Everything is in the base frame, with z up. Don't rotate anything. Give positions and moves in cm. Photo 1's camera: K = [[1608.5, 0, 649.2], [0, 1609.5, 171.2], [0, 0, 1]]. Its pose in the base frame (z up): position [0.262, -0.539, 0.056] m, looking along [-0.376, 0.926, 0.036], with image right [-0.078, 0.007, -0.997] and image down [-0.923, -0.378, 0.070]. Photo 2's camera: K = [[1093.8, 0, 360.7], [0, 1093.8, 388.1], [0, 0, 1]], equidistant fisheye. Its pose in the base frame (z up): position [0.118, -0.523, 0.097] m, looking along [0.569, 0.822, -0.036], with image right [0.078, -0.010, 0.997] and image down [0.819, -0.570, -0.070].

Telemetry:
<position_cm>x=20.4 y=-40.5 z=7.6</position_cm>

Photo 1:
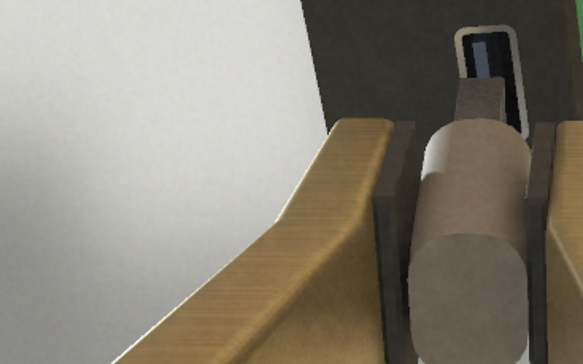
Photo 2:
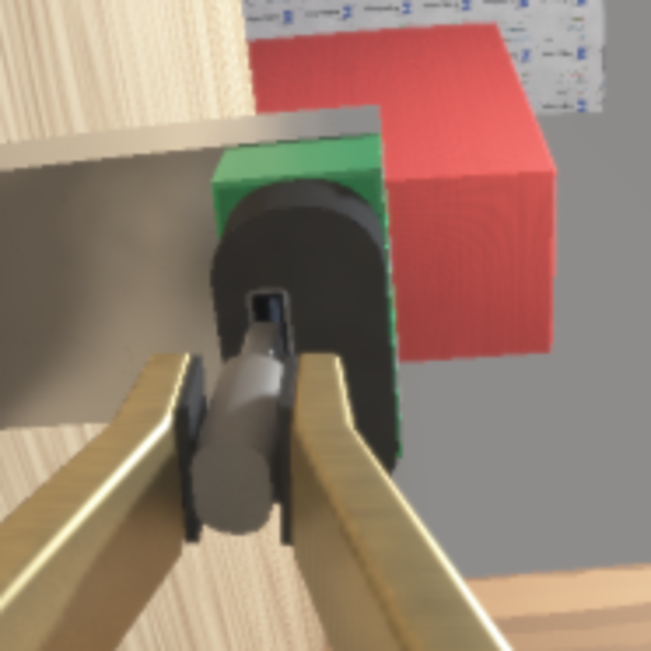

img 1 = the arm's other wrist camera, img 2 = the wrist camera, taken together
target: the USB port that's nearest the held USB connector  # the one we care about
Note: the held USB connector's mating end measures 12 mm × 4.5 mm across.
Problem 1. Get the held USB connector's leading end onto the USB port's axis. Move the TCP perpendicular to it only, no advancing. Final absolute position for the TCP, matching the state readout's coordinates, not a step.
x=20.4 y=-40.5 z=7.6
